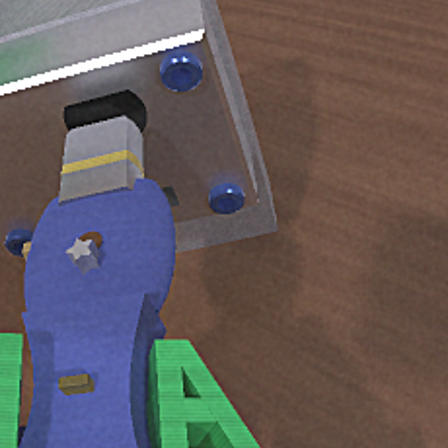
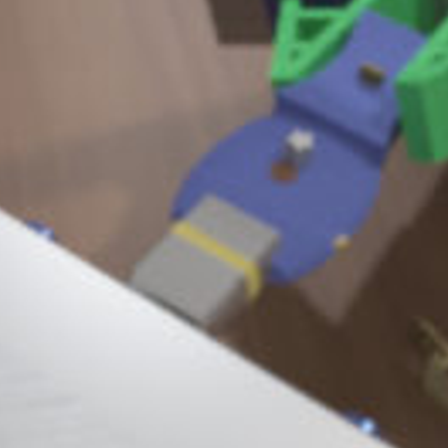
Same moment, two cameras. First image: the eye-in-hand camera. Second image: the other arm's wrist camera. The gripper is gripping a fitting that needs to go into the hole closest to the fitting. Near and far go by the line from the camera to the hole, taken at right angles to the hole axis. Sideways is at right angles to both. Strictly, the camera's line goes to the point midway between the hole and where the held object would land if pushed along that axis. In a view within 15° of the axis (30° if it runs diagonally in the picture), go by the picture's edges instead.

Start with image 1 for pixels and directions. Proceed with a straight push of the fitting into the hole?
Yes. It's lined up and straight, so push it straight in.
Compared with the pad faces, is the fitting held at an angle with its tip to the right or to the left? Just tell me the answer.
right
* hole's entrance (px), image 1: (105, 117)
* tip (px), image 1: (104, 136)
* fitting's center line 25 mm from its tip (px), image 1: (98, 256)
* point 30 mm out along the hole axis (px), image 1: (97, 256)
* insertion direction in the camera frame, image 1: [0.04, -0.67, 0.74]
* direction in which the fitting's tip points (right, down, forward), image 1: [0.04, -0.67, 0.75]
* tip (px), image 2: (162, 316)
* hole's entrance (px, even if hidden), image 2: (135, 348)
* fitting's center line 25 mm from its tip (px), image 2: (280, 191)
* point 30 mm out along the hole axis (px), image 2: (280, 195)
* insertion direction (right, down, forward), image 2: [-0.58, 0.59, -0.56]
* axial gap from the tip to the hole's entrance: 5.3 mm
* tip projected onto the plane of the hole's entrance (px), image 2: (134, 346)
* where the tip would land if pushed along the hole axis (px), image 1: (105, 115)
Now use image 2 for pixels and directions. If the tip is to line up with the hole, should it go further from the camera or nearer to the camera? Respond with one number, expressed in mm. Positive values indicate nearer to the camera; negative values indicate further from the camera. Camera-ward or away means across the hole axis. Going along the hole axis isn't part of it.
-0.2
